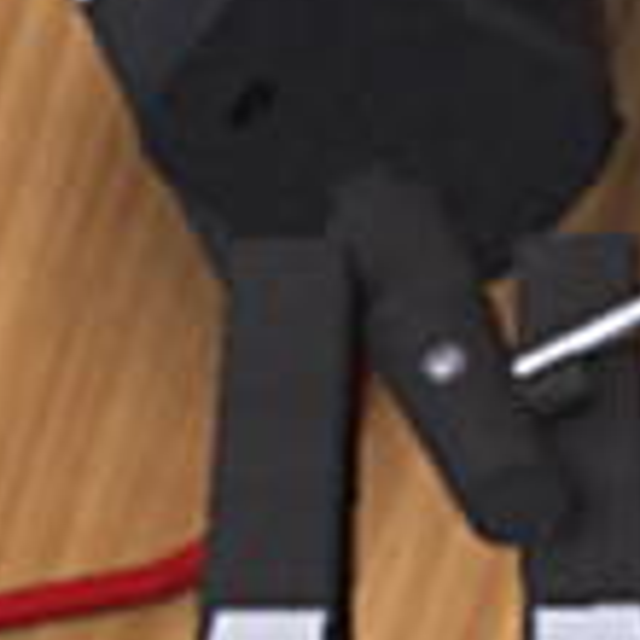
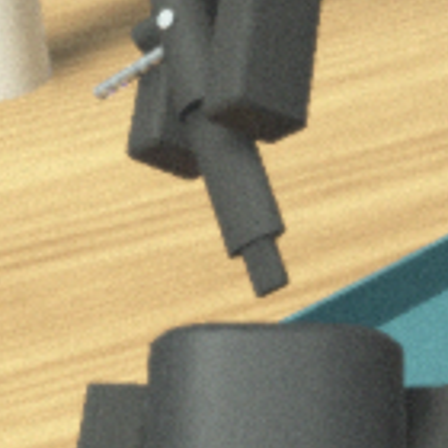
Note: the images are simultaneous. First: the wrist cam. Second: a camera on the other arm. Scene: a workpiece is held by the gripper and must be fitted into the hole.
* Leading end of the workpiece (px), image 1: [363, 183]
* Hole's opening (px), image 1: [252, 104]
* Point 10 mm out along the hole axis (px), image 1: [242, 212]
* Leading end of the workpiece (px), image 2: [273, 290]
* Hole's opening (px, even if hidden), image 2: [300, 336]
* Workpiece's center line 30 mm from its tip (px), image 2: [180, 12]
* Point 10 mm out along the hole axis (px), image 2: [301, 226]
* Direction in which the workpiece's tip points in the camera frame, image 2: [0.33, 0.81, -0.48]
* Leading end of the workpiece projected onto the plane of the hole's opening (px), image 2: [272, 351]
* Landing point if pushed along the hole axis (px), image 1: [365, 122]
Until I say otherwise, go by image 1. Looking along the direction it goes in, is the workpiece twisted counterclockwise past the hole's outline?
No.
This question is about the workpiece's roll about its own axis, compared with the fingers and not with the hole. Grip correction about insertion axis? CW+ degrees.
+22°
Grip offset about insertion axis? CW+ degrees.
-22°
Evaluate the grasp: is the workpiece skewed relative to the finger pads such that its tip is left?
Yes
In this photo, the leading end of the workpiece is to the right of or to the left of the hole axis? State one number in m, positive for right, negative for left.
0.0064
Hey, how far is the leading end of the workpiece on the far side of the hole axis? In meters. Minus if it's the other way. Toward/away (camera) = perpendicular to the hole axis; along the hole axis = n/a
0.0007
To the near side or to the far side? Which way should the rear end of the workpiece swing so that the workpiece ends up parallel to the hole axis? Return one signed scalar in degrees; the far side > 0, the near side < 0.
16
